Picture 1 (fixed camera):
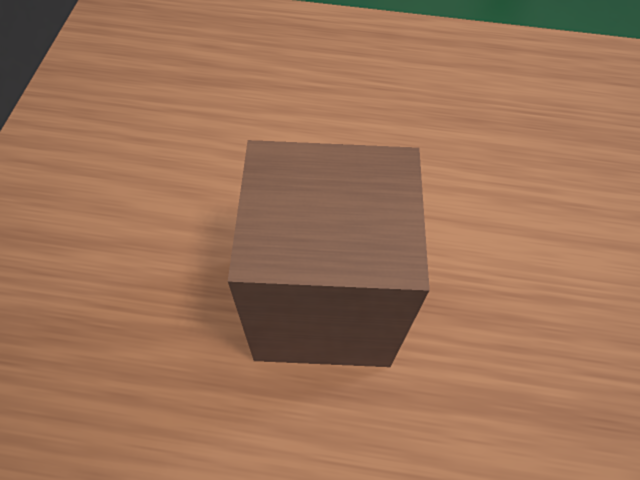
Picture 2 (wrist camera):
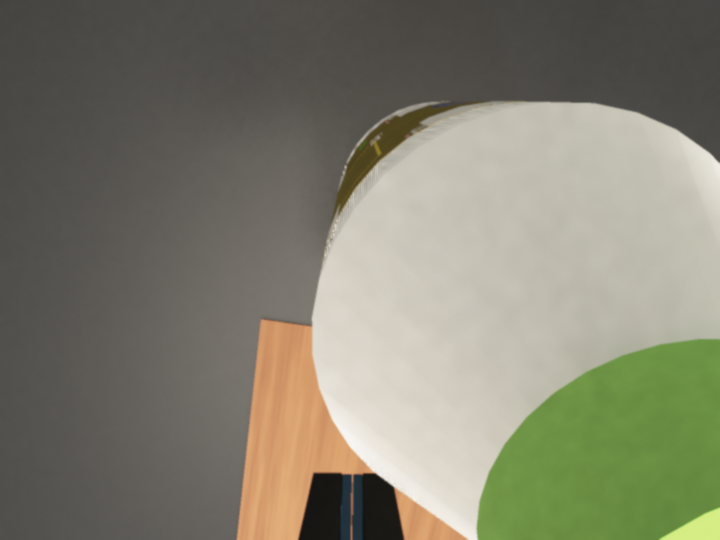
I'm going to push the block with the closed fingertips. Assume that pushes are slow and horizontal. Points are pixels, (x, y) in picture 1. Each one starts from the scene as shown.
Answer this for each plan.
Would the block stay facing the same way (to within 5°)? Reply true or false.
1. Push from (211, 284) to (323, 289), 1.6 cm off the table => true
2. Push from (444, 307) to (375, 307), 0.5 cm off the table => true
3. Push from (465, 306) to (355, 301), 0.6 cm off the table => true
